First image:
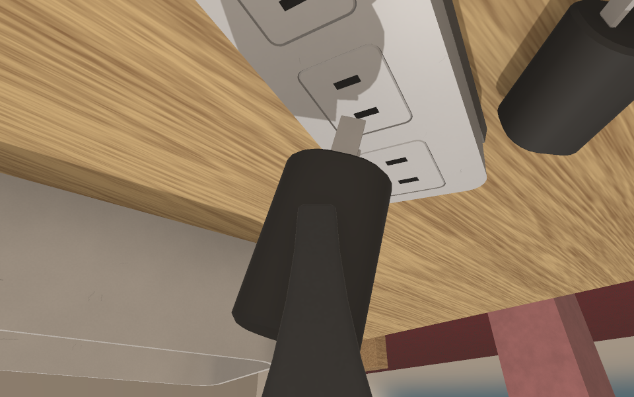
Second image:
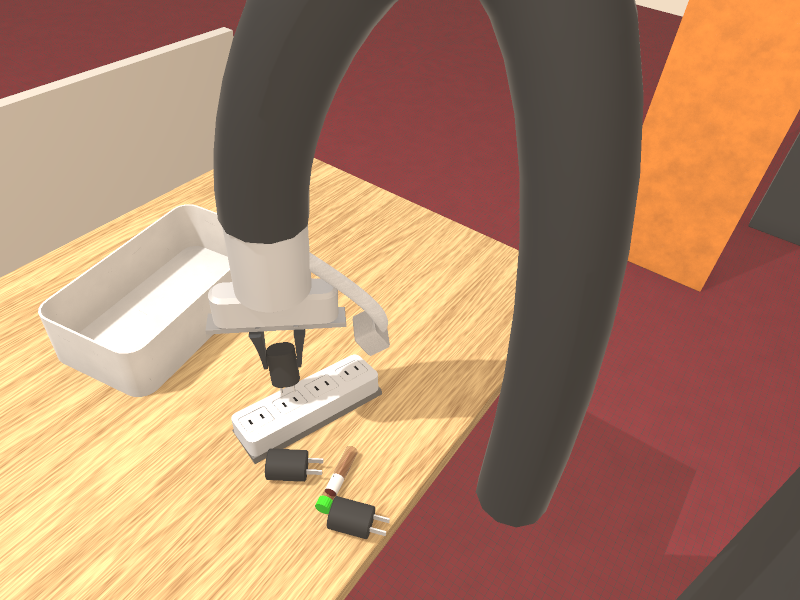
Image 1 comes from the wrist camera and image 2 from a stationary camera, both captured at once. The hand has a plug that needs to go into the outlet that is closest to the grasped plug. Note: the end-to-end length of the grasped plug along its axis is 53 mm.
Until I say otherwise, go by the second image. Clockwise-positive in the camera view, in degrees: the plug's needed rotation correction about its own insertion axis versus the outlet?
-31°
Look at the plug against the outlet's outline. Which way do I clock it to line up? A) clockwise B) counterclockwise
B
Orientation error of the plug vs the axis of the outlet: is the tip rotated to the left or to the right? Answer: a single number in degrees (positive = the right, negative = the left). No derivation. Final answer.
+1
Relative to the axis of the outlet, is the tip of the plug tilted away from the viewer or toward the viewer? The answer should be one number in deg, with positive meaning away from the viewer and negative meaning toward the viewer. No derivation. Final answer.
-8
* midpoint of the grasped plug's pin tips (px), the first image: [351, 134]
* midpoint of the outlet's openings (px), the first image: [357, 98]
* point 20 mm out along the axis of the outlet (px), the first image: [351, 154]
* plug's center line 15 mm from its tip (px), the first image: [338, 181]
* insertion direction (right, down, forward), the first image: [0.13, -0.86, 0.50]
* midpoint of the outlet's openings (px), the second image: [289, 401]
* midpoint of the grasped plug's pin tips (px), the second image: [288, 392]
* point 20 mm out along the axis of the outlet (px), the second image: [287, 387]
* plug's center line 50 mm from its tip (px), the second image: [280, 351]
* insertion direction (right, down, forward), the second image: [0.01, 0.80, 0.59]
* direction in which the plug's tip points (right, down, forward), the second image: [0.07, 0.87, 0.48]
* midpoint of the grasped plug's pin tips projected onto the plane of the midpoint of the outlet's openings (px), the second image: [289, 401]
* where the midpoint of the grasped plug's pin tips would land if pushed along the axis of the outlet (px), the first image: [355, 99]
